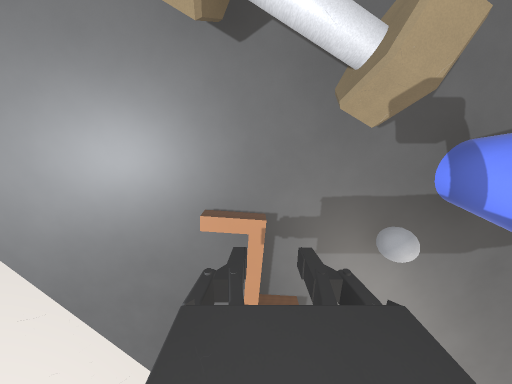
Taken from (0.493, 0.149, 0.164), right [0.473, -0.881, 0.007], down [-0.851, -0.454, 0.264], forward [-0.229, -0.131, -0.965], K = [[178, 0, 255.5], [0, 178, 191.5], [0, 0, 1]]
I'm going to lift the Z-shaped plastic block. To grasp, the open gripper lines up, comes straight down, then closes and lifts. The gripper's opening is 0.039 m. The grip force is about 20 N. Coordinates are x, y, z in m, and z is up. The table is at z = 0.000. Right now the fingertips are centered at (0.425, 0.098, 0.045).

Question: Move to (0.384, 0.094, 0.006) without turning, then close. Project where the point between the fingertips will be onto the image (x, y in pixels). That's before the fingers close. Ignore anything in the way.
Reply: (252, 265)

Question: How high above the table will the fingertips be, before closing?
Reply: 0.006 m

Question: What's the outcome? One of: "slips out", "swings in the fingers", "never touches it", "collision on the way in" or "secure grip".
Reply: secure grip

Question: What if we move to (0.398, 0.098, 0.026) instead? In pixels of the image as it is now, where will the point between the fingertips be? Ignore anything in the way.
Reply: (255, 266)

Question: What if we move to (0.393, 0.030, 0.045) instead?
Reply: (321, 317)

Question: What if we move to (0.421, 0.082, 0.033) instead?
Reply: (284, 259)

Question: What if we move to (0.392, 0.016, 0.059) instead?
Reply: (343, 341)
